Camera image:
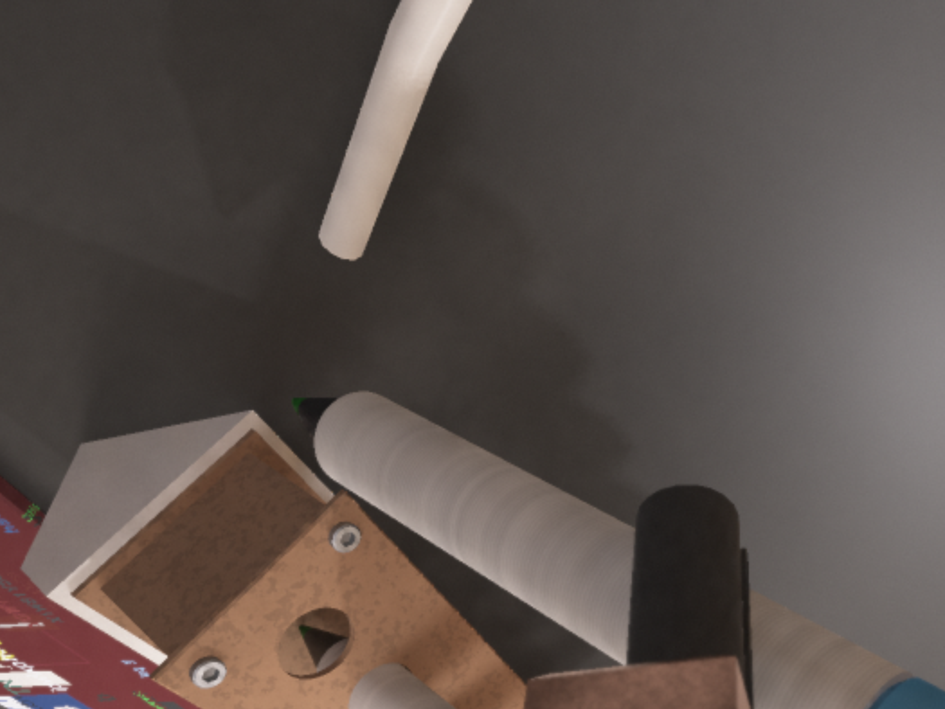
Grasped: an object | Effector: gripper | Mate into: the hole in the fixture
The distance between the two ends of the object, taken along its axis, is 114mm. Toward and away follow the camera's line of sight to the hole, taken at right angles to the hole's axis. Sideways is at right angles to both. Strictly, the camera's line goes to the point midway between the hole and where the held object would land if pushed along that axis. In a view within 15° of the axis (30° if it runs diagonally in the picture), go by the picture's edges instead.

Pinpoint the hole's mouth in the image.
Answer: (317, 643)
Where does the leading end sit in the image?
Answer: (295, 401)
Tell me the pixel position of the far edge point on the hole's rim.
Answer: (344, 659)
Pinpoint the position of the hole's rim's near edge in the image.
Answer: (288, 626)
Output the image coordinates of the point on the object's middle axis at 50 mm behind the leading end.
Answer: (508, 525)
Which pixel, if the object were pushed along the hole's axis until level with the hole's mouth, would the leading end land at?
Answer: (292, 399)
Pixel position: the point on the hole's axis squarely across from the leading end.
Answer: (320, 646)
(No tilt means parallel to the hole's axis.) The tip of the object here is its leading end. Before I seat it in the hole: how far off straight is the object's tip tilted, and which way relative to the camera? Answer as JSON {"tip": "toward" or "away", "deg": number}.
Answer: {"tip": "away", "deg": 1.6}
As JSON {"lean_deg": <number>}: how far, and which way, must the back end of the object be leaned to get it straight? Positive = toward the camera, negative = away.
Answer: {"lean_deg": -1.6}
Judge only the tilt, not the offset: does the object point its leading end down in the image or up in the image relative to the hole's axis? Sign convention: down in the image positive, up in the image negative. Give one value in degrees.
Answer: 0.5
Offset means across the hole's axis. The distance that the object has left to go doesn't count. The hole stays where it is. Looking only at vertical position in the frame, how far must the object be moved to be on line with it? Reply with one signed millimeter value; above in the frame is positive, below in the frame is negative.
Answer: -28.9 mm
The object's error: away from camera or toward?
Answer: Toward the camera.
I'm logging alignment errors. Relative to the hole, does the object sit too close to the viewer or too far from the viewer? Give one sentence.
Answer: It sits too close to the viewer.
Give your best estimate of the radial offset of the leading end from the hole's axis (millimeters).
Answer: 43.9 mm
